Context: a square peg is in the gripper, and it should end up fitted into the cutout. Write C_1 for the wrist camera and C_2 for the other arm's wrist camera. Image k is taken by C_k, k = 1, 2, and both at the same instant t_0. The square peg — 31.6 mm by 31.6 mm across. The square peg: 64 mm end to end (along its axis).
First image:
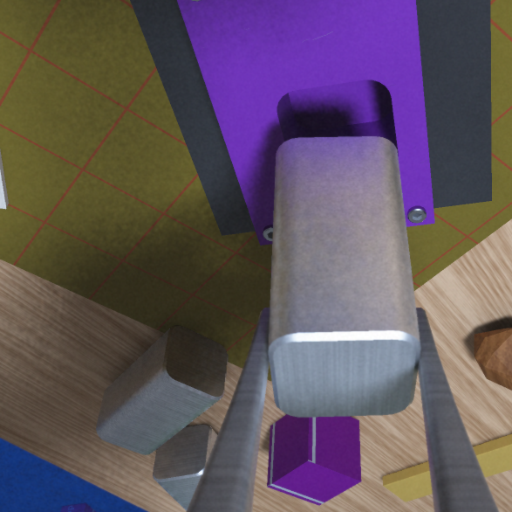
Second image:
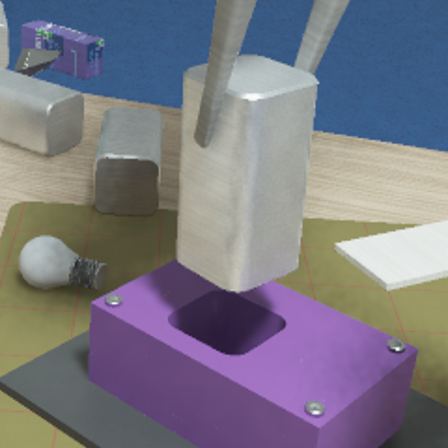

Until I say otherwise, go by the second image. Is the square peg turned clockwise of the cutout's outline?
Yes.
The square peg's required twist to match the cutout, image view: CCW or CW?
CCW
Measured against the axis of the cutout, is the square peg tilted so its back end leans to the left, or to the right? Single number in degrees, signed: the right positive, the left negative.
-2
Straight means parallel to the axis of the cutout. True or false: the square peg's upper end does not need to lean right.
false
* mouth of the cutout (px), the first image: [339, 134]
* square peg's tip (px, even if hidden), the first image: [336, 182]
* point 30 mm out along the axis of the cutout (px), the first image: [340, 203]
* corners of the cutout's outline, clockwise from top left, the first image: [271, 93], [388, 76], [400, 170], [295, 184]
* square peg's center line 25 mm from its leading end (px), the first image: [339, 249]
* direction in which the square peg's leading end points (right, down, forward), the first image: [-0.03, -0.78, 0.62]
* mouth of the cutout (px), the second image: [227, 321]
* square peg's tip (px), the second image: [236, 263]
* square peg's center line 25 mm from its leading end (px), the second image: [241, 194]
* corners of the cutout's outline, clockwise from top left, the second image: [159, 319], [219, 285], [294, 322], [235, 360]
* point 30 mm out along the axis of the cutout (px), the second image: [235, 242]
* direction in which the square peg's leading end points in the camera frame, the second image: [-0.02, 0.88, 0.48]
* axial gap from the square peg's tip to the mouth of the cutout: 22.0 mm
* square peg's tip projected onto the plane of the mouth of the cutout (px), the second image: [230, 320]
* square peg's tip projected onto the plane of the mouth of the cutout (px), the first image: [336, 132]
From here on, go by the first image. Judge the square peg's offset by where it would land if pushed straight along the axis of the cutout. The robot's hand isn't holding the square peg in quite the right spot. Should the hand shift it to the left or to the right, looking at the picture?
It should shift it to the right.
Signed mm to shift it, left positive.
-0.9 mm
